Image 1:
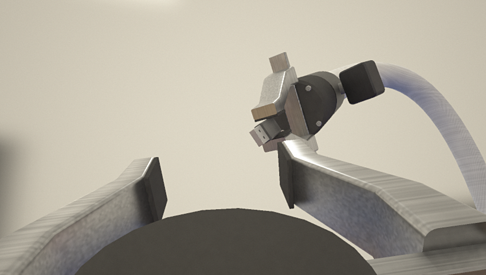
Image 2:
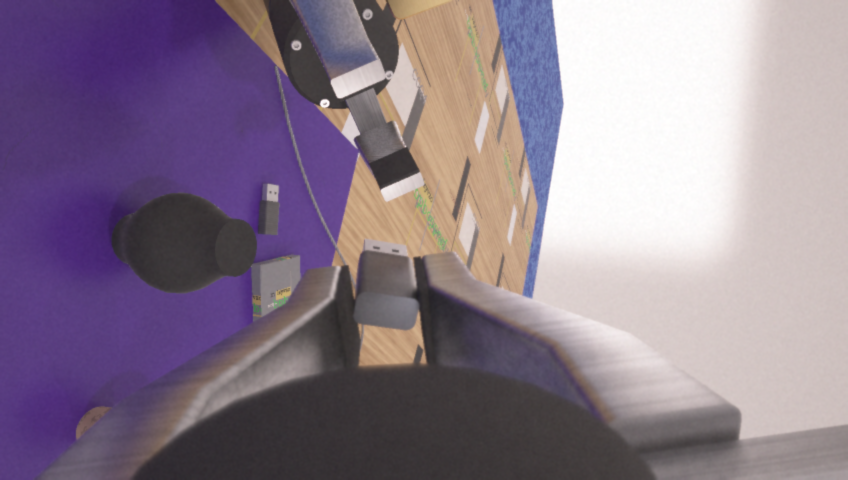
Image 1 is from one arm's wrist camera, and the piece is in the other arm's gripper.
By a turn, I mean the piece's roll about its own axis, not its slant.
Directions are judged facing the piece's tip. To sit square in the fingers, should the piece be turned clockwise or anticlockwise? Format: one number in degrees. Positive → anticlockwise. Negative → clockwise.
-17

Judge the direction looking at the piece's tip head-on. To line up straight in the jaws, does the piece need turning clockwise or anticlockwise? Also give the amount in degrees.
17° clockwise

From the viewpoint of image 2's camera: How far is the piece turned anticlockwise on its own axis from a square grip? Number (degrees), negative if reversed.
-17

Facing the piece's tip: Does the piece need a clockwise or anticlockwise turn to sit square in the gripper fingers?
clockwise
